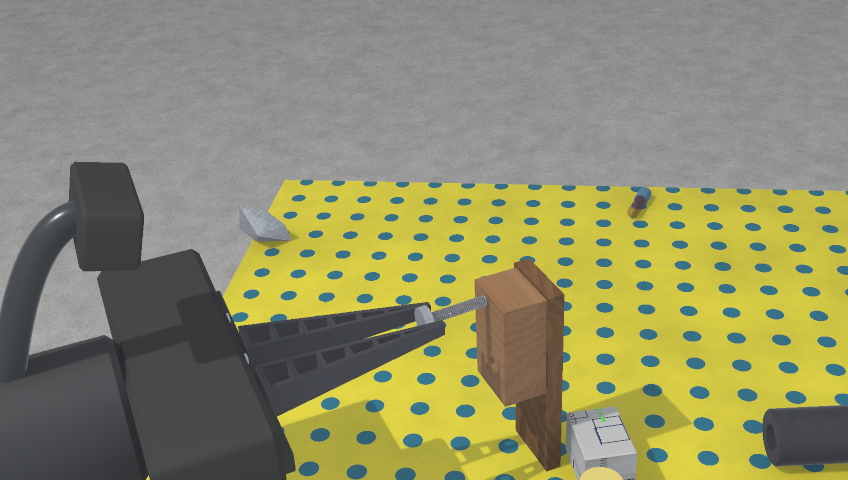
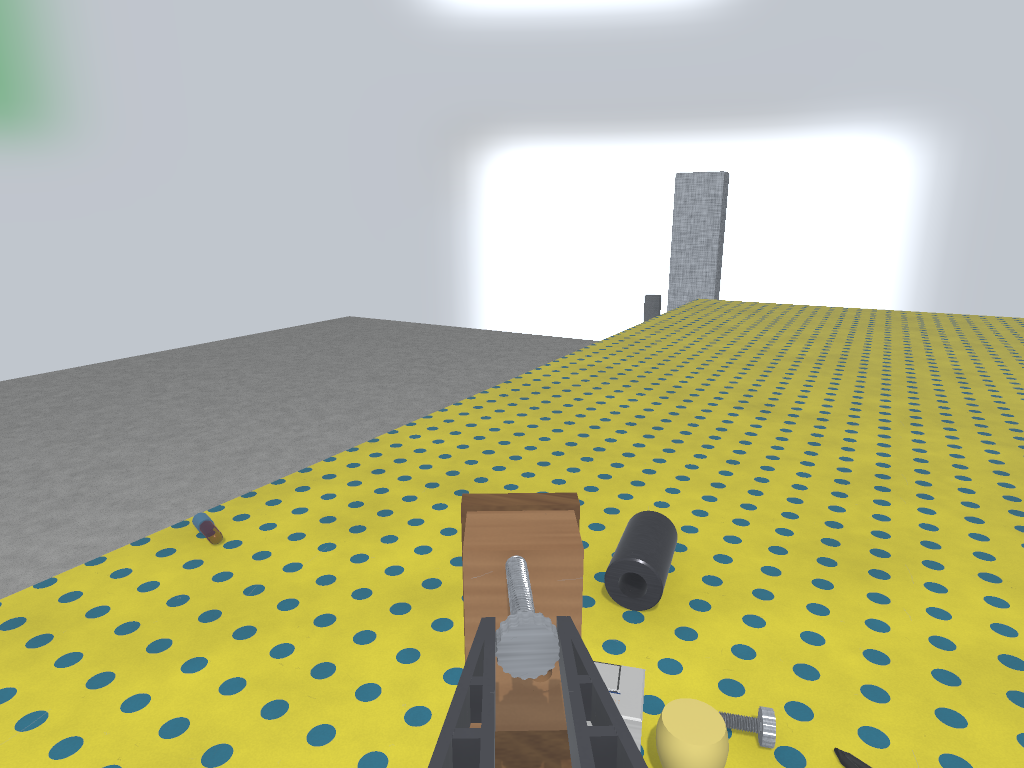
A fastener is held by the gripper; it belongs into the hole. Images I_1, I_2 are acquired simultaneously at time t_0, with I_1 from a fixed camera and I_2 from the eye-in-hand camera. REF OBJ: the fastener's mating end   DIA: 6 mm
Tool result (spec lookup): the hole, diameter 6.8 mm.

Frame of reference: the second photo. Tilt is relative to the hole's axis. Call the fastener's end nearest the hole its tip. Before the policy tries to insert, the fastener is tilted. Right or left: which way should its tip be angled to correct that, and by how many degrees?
Right, 2.7 degrees

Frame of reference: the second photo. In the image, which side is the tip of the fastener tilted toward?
Left

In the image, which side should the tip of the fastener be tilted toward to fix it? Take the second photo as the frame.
Right

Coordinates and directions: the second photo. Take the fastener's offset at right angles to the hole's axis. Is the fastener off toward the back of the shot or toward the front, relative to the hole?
Toward the front

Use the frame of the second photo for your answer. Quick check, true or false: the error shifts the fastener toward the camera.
True

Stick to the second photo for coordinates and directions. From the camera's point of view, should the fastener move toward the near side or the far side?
Toward the far side.

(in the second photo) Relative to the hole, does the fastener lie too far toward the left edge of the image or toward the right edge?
It lies too far toward the left edge.
